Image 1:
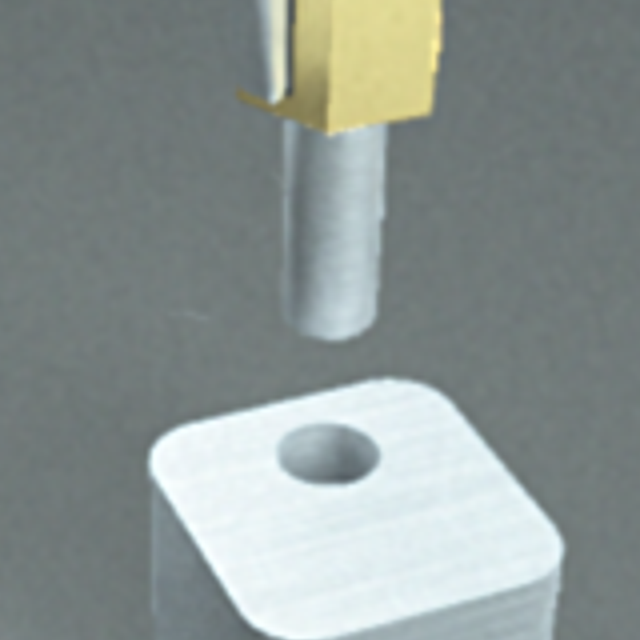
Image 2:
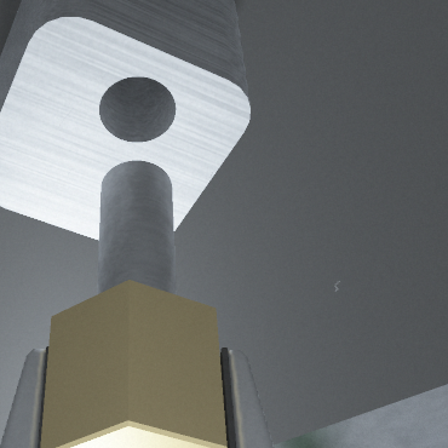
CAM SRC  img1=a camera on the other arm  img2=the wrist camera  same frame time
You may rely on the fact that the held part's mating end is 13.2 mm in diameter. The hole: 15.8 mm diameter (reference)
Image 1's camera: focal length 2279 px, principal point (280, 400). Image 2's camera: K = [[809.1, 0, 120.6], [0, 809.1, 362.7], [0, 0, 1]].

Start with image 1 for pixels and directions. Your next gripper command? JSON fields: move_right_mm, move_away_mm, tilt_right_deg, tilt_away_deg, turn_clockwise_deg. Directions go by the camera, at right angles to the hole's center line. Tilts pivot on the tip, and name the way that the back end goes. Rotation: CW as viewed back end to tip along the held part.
{"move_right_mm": 0.7, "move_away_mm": -0.3, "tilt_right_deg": 0, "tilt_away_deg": 0, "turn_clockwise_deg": 0}
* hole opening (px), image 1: (327, 453)
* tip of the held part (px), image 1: (328, 317)
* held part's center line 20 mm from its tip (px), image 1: (333, 194)
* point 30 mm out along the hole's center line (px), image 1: (334, 282)
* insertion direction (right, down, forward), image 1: [-0.02, 0.81, 0.58]
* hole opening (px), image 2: (137, 110)
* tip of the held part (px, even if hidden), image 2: (136, 185)
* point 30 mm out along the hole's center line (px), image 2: (137, 210)
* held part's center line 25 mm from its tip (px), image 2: (136, 283)
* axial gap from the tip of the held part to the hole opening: 23.9 mm
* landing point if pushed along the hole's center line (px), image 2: (136, 107)
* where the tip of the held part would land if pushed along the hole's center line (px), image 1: (323, 452)
